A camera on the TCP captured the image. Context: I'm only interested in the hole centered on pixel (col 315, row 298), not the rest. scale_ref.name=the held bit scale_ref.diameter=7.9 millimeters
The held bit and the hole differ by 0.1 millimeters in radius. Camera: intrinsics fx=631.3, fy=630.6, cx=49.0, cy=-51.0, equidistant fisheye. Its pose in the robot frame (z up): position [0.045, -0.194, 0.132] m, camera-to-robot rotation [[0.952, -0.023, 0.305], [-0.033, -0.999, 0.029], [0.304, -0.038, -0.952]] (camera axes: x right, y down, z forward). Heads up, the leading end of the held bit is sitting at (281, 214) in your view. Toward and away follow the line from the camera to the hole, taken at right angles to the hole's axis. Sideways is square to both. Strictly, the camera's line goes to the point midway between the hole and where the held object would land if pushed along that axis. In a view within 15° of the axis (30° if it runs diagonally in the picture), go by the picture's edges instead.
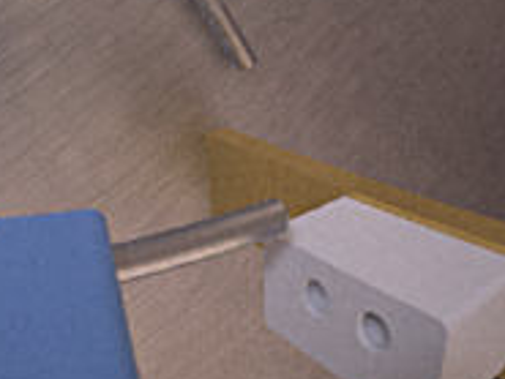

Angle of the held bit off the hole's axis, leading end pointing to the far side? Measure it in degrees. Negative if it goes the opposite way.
-7
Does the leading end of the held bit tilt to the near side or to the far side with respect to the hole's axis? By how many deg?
near side, 7 deg
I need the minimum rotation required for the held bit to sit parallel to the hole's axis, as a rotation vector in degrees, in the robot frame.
[-1, 8, -1]
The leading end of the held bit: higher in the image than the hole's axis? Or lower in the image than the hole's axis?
higher
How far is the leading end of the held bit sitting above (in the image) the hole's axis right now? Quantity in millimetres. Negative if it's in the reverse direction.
20
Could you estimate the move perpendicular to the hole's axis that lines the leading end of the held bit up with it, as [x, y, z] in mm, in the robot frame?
[2.1, -18.9, 7.3]
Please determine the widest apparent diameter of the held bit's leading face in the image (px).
30 px
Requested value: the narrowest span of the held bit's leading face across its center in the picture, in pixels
13 px
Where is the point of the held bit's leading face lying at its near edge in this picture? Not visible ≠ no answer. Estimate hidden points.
(287, 210)
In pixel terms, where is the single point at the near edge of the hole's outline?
(325, 294)
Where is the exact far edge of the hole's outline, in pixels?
(305, 301)
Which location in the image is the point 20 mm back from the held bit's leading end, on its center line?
(191, 243)
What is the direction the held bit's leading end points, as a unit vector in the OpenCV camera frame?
[0.97, -0.15, 0.17]
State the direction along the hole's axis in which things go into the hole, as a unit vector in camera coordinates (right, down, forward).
[0.94, -0.13, 0.31]
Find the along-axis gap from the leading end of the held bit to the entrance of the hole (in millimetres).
3 mm
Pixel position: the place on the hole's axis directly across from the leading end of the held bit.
(304, 304)
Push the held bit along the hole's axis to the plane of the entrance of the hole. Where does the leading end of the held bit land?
(293, 209)
